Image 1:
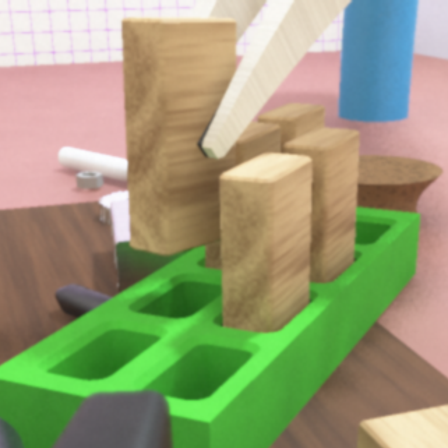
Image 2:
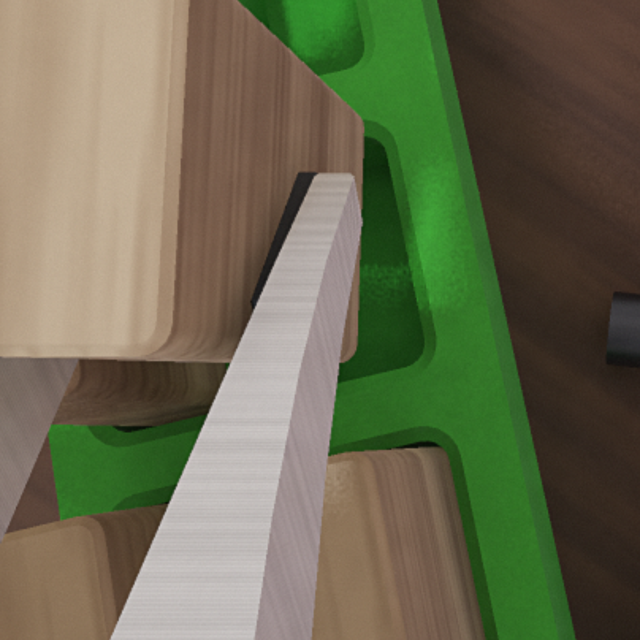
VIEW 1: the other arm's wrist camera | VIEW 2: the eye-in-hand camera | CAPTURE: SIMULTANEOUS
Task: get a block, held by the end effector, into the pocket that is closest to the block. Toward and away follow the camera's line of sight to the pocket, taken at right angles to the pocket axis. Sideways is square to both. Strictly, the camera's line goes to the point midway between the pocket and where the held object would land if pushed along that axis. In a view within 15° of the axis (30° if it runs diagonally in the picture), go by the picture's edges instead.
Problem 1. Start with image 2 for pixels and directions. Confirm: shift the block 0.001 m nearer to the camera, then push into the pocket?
No. Tilt the block's rear end 2° toward the top of the picture, pivoting on its tip. Roll it 13° anticlockwise, as seen from its rear end. Then make that move, and guide it straight in.
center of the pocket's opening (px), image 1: (183, 294)
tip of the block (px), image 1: (183, 242)
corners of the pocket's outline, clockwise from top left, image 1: (130, 308), (184, 274), (233, 280), (183, 317)
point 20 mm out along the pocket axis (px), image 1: (181, 231)
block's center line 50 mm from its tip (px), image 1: (181, 63)
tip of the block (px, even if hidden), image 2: (300, 235)
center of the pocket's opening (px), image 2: (341, 256)
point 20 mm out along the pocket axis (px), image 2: (302, 232)
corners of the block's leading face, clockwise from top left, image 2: (251, 117), (359, 117), (351, 356), (240, 356)
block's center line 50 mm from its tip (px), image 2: (137, 167)
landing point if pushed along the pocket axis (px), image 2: (334, 254)
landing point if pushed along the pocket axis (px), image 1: (186, 295)
